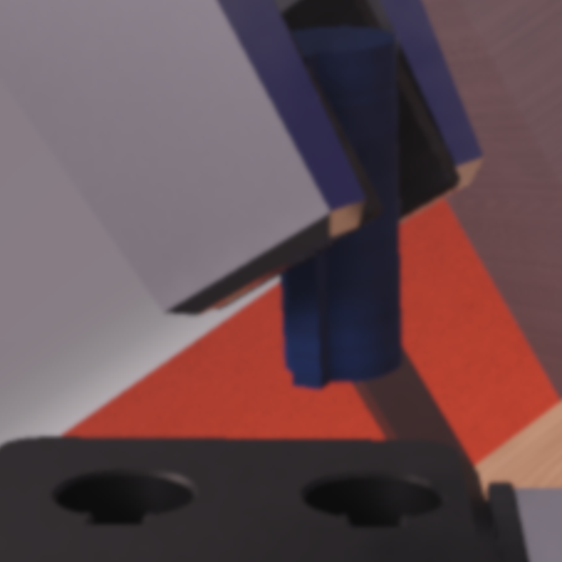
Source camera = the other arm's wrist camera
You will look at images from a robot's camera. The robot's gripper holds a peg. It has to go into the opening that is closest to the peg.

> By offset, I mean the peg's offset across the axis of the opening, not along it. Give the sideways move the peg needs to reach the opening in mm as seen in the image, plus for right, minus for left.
+3 mm
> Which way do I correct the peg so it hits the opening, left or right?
right
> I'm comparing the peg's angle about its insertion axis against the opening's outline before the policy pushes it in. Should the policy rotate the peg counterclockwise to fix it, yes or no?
Yes.
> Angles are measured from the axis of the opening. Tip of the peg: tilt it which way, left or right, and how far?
3° to the left
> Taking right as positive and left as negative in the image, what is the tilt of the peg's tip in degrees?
3°
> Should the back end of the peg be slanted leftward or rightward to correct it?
It should be slanted rightward.
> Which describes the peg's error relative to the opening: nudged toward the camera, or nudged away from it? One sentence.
It's nudged away from the camera.
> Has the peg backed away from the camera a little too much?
Yes
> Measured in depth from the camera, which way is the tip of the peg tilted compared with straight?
Away from the camera
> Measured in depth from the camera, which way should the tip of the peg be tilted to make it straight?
Toward the camera
